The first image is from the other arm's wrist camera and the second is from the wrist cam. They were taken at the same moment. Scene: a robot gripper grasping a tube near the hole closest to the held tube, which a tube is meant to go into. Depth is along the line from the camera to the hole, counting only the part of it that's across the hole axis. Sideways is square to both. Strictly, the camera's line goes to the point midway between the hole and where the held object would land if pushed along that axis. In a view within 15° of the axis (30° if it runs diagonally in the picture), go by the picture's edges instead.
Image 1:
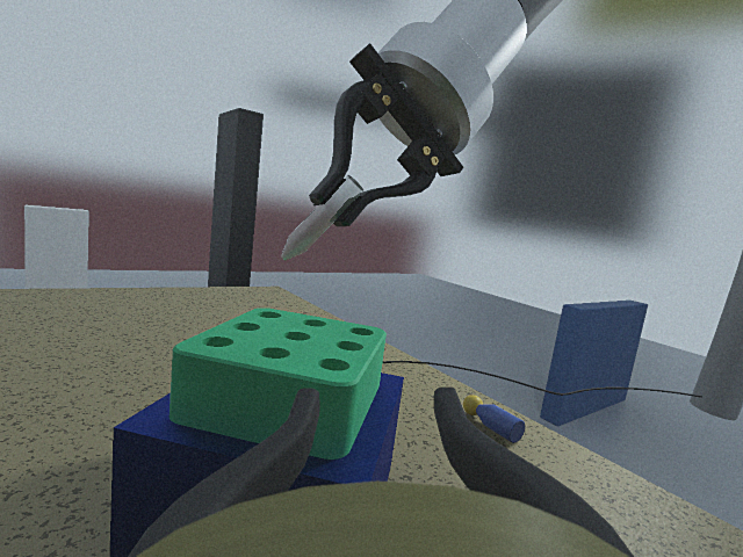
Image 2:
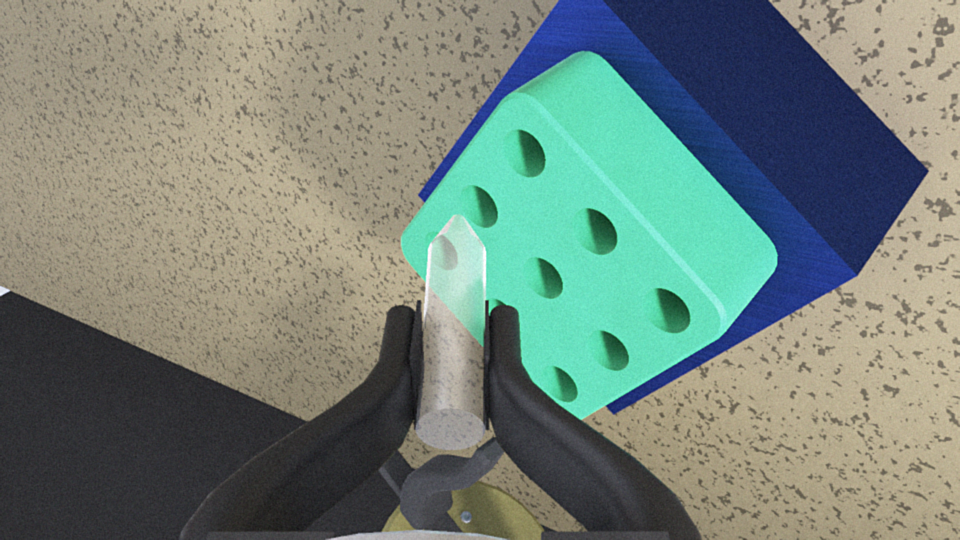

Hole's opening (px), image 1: (269, 314)
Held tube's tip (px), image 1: (283, 258)
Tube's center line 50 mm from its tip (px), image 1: (345, 193)
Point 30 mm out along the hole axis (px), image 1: (274, 262)
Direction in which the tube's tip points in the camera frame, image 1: [-0.69, 0.72, -0.03]
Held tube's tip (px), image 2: (458, 219)
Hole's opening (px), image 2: (523, 153)
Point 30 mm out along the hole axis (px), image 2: (449, 206)
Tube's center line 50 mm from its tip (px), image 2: (451, 392)
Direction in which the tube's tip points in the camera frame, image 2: [0.01, -0.69, 0.73]
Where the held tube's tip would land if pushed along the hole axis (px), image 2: (538, 160)
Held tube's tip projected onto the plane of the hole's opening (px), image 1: (277, 315)

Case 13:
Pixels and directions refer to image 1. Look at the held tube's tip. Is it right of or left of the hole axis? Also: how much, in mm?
Right, 5 mm

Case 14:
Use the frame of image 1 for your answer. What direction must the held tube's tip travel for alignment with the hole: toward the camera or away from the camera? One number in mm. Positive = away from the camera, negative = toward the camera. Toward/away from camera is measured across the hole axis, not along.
-1

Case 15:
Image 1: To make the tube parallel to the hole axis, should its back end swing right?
No

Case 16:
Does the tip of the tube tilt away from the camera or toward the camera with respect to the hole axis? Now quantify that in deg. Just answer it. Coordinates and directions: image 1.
Toward, 2°

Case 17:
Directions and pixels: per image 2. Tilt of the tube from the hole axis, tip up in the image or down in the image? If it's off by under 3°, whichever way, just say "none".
Up
